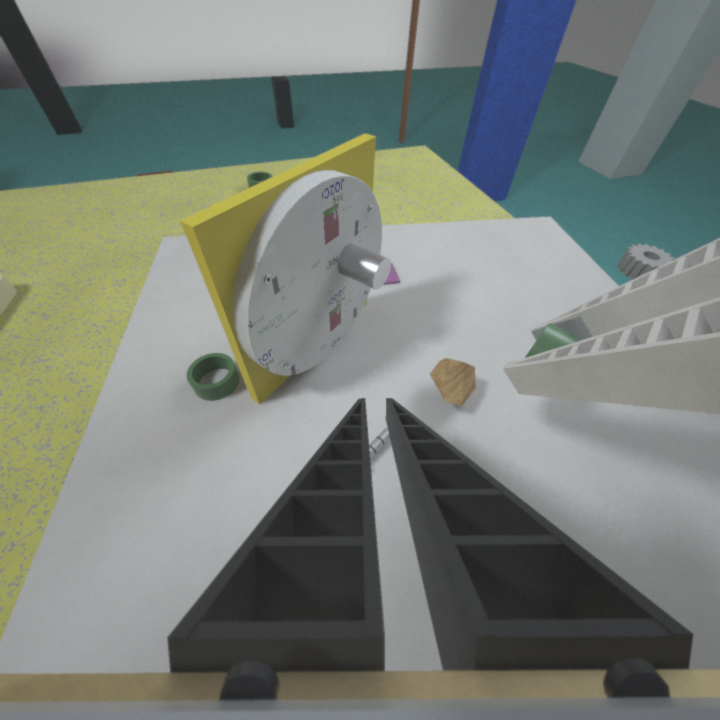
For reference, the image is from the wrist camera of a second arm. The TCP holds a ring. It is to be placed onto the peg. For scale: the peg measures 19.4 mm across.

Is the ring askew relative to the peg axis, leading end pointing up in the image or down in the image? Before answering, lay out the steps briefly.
Leading end at (531,349)
10 mm back along its center line: (550,359)
If it were straight, that would be at (551,358)
The difference has a component of 1.6 px down in the image
At about 2.12 px/mm, that's 1.6 / 2.12 = 0.8 mm
Its back end leans asin(0.8 / 10) = 5° that way, so its leading end points up in the image
Final answer: Up
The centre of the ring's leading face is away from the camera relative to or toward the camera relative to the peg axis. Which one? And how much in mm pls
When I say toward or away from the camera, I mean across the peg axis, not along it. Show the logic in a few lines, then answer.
Leading end at (531,349), peg at (382,274)
Gap along the axis ≈ 90.4 mm
Pushed straight on, it lands at (379,281)
Its miss has a component of 0.5 px away from the camera
Scale that way ≈ 0.68 px/mm
Offset = 0.5 / 0.68 = 0.7 mm
Final answer: Away, 0.7 mm
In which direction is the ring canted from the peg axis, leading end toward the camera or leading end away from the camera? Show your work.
If it were straight, the ring would be seen about 92° from end-on
It's seen about 89° from end-on
Its back end leans 92 - 89 = 3° toward the camera, so its leading end points away from the camera
Final answer: Away
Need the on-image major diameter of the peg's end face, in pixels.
34 px
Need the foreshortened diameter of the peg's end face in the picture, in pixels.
13 px
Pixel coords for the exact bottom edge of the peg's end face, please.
(375,289)
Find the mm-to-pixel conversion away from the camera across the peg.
0.7
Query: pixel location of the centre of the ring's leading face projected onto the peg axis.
(535,341)
